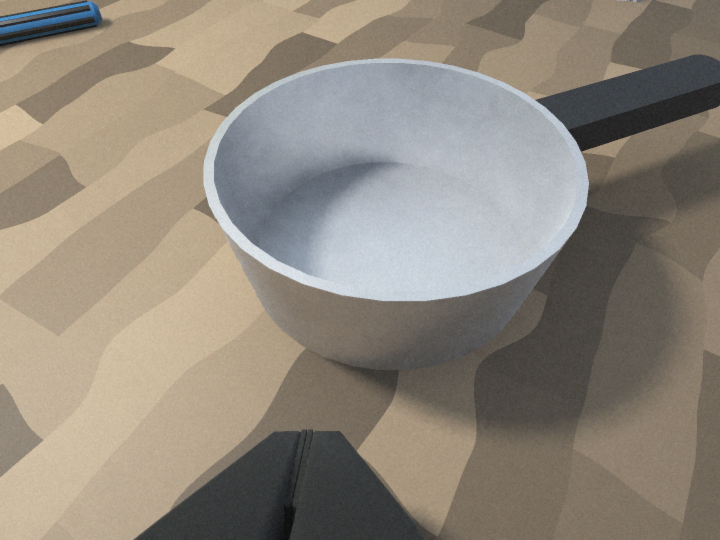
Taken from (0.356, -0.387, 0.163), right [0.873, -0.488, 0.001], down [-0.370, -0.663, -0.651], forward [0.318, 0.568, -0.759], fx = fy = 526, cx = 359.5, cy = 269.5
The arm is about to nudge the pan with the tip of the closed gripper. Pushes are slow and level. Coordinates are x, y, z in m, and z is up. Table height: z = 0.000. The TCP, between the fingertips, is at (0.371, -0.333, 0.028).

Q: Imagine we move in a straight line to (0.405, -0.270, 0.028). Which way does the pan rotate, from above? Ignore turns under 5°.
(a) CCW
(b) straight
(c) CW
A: c

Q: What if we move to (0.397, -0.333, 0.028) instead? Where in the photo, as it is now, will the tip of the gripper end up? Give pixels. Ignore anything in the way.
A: (393, 400)

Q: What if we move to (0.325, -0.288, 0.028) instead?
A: (94, 386)
